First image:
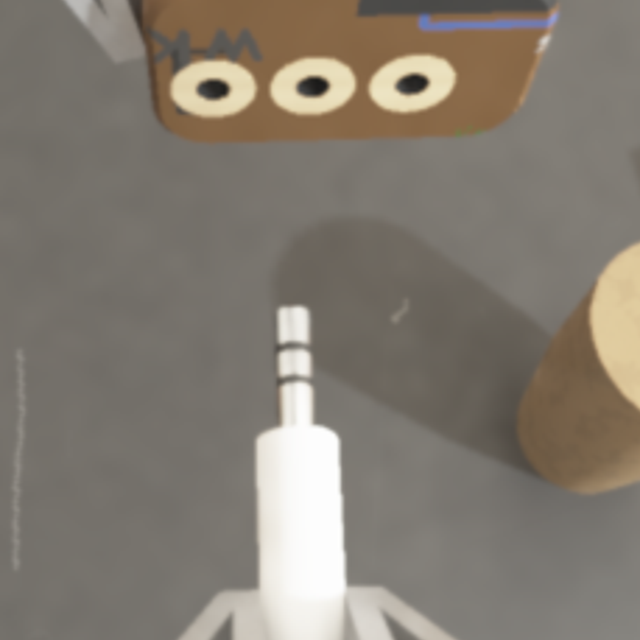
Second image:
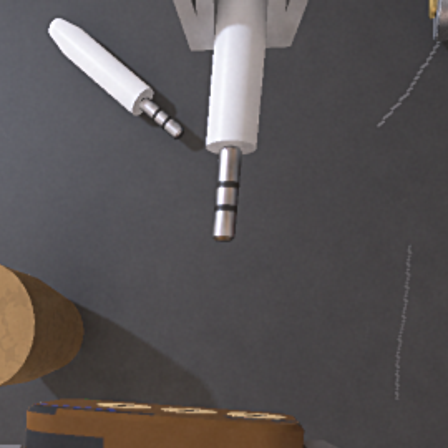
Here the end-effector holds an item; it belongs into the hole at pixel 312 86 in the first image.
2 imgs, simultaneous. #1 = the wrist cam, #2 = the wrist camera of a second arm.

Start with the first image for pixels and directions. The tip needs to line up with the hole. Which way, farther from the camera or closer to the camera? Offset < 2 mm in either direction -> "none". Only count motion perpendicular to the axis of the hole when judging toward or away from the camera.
none
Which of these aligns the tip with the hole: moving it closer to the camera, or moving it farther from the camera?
farther
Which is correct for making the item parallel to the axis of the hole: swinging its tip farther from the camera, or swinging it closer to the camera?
closer
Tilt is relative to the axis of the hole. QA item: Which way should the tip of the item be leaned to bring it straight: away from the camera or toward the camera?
The tip should be leaned 2° toward the camera.
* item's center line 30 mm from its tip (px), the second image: [240, 38]
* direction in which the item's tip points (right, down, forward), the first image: [-0.02, -0.95, 0.31]
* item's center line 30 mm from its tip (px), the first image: [302, 605]
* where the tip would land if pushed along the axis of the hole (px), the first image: [278, 81]
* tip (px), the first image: [291, 310]
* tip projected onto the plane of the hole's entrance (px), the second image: [211, 412]
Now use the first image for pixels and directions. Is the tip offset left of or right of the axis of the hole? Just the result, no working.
left
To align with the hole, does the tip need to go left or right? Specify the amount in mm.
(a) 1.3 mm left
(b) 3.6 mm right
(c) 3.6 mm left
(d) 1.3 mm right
b
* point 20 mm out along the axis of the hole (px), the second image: [197, 285]
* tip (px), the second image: [223, 240]
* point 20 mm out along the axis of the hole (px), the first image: [323, 253]
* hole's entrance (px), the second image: [188, 410]
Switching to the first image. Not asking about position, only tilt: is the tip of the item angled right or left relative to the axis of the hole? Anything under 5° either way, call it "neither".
neither
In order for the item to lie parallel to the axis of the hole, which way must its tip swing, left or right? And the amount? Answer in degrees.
left, 1°
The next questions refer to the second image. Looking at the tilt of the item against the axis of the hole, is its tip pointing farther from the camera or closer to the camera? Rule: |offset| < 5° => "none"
none
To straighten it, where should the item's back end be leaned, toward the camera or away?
It should be leaned away from the camera.
